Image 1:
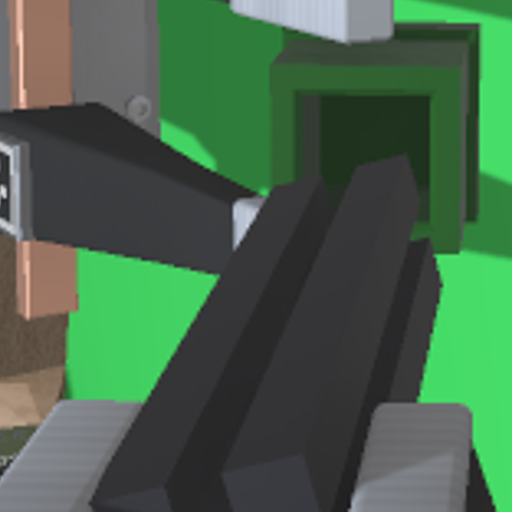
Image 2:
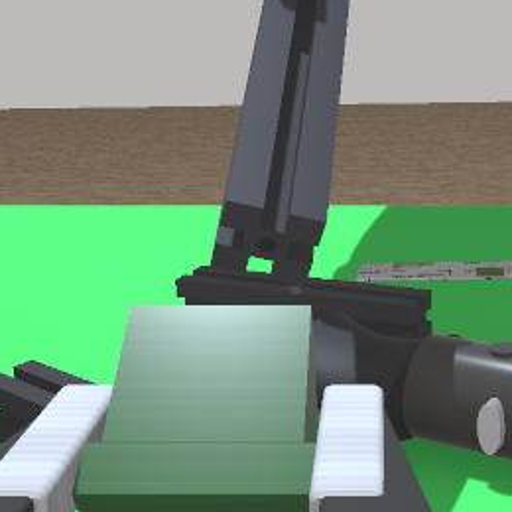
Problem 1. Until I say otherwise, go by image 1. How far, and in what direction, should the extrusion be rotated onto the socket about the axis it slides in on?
15 degrees clockwise

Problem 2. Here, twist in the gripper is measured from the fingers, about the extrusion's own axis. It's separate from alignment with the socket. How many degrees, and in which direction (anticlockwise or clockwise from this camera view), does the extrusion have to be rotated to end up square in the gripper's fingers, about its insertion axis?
15°, clockwise

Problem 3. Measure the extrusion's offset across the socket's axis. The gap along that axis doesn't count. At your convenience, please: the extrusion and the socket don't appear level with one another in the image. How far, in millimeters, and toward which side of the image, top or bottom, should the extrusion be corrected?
Toward the top, 3 mm

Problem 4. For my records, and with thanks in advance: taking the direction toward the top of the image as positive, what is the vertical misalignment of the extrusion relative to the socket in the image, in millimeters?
-3 mm

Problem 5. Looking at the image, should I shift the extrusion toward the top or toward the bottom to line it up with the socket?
Shift it toward the top of the image.

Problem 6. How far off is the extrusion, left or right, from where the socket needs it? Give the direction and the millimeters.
1 mm right

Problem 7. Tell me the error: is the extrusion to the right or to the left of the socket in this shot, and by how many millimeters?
To the right, 1 millimeter

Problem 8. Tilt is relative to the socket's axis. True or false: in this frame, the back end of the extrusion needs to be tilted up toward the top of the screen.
True

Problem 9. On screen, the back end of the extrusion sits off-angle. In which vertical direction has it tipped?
Down

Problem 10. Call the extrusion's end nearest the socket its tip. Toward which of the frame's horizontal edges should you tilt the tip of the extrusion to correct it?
Toward the bottom edge
